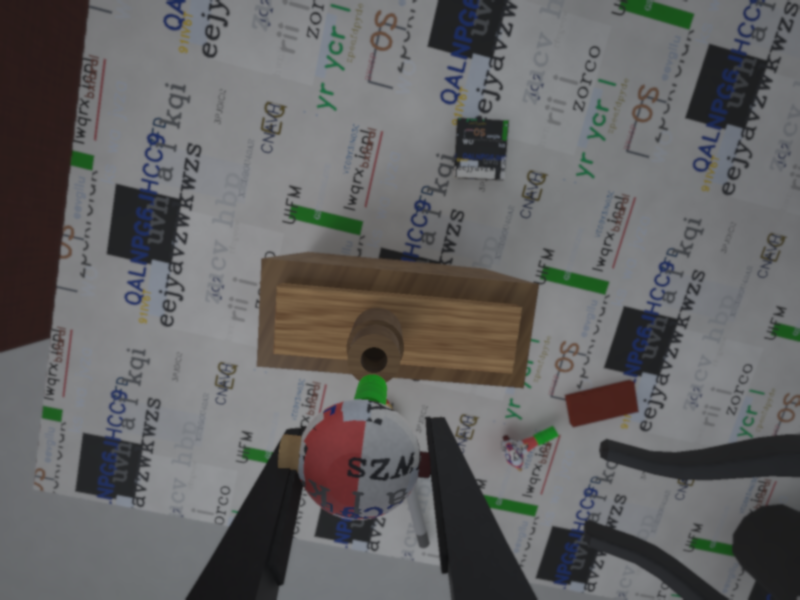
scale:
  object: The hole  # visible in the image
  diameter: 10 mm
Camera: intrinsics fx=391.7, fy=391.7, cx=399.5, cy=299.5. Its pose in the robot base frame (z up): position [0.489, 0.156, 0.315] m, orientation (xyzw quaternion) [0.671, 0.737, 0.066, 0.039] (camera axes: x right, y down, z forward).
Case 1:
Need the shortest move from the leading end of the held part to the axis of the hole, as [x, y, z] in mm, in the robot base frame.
[-2.1, -0.4, 0.0]
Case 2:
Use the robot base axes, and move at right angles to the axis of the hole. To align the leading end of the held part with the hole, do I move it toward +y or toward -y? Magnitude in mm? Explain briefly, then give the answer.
Move to the right ≈ -0.5 mm, along [0.01, 1.00, 0.00]
Move away from the viewer ≈ -2.1 mm, along [1.00, -0.01, 0.00]
y: -0.5 × 1.0 + -2.1 × -0.01 = -0.5 mm
=> -y, 0.5 mm
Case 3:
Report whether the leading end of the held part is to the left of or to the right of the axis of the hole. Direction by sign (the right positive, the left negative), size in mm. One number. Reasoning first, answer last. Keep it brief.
Tip at (372,388), hole at (374,360)
Gap along the axis ≈ 22.6 mm
Pushed straight in, it lands at (374,365)
Its miss has a component of 1.2 px to the right
Scale that way ≈ 2.69 px/mm
Offset = 1.2 / 2.69 = 0.4 mm
=> 0.4
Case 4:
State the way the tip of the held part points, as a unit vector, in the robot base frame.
[-0.01, 0.03, -1.00]
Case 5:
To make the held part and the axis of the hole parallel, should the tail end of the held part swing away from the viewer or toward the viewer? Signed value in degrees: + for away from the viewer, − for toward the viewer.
0
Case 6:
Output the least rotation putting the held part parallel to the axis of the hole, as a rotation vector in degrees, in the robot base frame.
[-2, 0, 0]
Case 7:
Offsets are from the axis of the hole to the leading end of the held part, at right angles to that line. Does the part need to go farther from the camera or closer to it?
Closer to the camera, by 2.1 mm.
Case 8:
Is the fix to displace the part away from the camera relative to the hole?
No
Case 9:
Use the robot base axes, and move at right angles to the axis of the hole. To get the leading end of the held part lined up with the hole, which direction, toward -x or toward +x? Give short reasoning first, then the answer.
Move to the right ≈ -0.5 mm, along [0.01, 1.00, 0.00]
Move away from the viewer ≈ -2.1 mm, along [1.00, -0.01, 0.00]
x: -0.5 × 0.01 + -2.1 × 1.0 = -2.1 mm
=> -x
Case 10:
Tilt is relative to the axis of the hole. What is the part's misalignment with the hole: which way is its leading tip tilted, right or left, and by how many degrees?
Right, 2 degrees
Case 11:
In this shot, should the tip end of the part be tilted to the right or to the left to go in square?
It should be tilted to the left.
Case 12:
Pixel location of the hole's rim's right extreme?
(387,361)
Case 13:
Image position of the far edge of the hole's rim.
(372,372)
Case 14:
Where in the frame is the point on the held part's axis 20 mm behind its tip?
(367,416)
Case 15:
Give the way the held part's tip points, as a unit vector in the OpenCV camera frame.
[0.00, -0.15, 0.99]
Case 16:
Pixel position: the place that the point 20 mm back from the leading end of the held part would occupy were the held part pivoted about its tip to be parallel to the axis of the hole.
(369,416)
